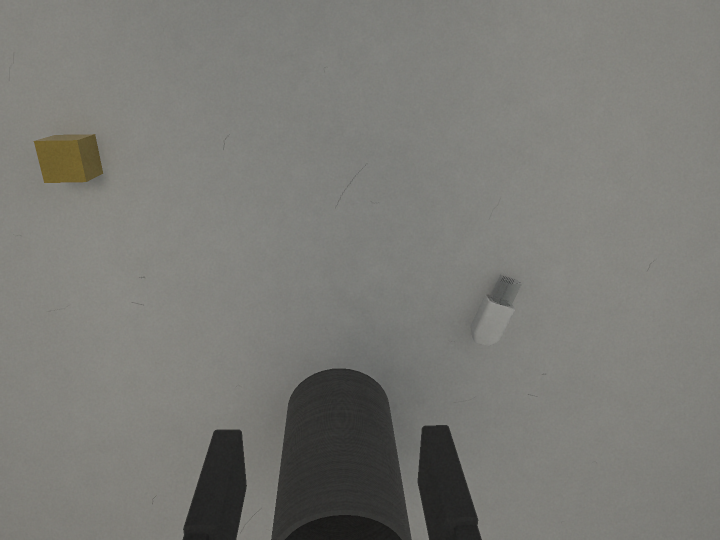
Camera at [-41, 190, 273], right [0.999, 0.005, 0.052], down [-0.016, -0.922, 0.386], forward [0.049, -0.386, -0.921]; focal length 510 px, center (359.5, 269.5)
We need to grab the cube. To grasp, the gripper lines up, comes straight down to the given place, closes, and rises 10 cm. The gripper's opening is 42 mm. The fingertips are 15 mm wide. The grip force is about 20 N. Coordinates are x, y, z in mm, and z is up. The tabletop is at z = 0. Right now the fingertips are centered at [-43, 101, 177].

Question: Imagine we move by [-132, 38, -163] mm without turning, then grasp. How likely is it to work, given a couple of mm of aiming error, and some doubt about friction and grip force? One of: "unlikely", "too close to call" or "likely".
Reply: likely
